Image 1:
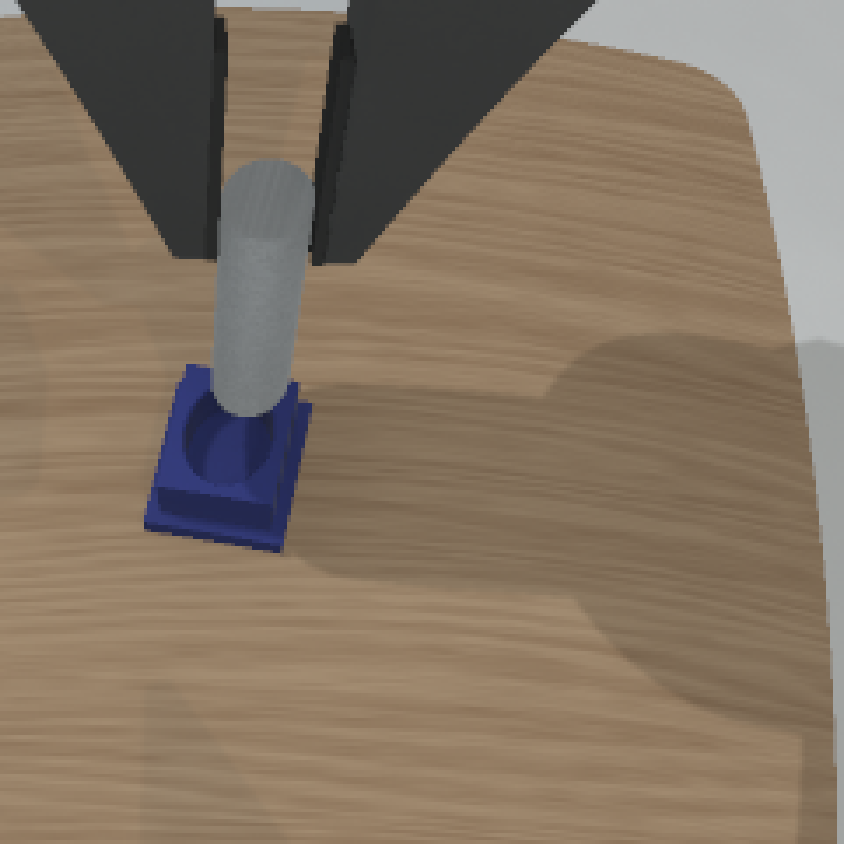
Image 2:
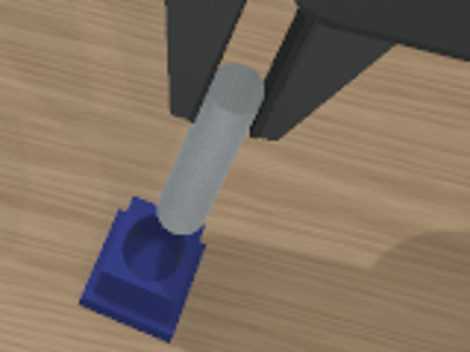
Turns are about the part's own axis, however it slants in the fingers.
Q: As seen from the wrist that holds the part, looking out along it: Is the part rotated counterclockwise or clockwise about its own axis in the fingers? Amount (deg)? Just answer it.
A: clockwise, 12°
